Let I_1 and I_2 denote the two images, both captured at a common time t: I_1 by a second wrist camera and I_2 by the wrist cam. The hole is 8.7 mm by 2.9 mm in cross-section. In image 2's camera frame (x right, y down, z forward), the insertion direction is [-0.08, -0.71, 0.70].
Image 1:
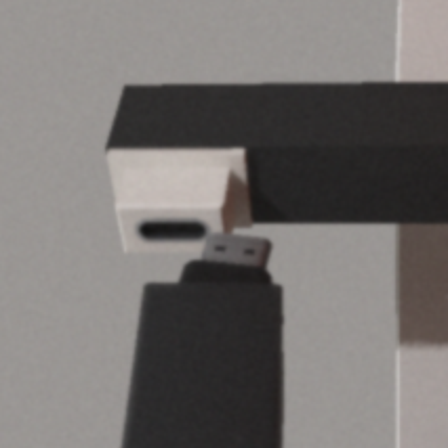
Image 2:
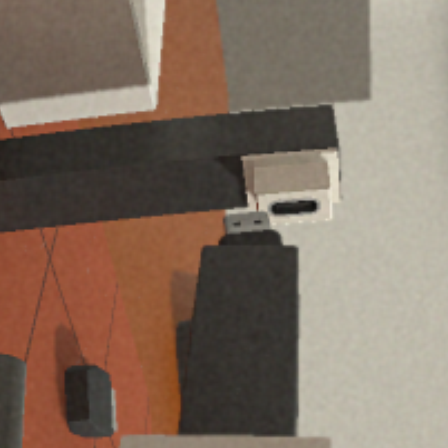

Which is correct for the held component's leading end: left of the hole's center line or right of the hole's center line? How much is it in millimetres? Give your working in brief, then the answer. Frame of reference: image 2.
Tip at [245, 217], hole at [294, 207]
Gap along the axis ≈ 1.9 mm
Pushed straight in, it lands at [245, 210]
Its miss has a component of 48.6 px left
Scale that way ≈ 5.52 px/mm
Offset = 48.6 / 5.52 = 8.8 mm
So: left, 8.8 mm
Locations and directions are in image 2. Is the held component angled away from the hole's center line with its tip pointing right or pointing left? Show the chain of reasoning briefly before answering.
Tip at [245, 217]
10 mm back along its center line: [251, 253]
If it were straight, that would be at [246, 253]
The difference has a component of 5.7 px right
At about 5.83 px/mm, that's 5.7 / 5.83 = 1.0 mm
Its rear end leans asin(1.0 / 10) = 6° that way, so its tip points left
So: left
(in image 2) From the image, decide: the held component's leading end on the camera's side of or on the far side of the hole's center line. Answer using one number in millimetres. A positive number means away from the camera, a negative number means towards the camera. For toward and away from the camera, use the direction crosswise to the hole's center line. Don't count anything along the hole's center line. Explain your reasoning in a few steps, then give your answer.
Image 2: tip at [245, 217], hole at [294, 207]
Image 1: tip at [240, 241], hole at [172, 230]
Let g be the gap along the axis, d the offset away from image 2's camera, and s the offset to the right in image 2
s ≈ -8.8 mm
In image 2 it looks 1.1 mm out along the axis: 0.62 g + 0.79 d + 0.03 s = 1.1
In image 1 it looks -0.6 mm out along the axis: 0.64 g - 0.75 d + 0.18 s = -0.6
Solving: g = 1.9 mm, d = 0.3 mm
So: 0.3
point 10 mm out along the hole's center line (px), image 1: [161, 281]
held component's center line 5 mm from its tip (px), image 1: [232, 266]
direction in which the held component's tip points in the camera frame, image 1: [0.14, -0.71, 0.69]
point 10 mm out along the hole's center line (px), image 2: [296, 243]
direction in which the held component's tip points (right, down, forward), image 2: [-0.18, -0.70, 0.70]
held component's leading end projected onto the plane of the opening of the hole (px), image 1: [241, 231]
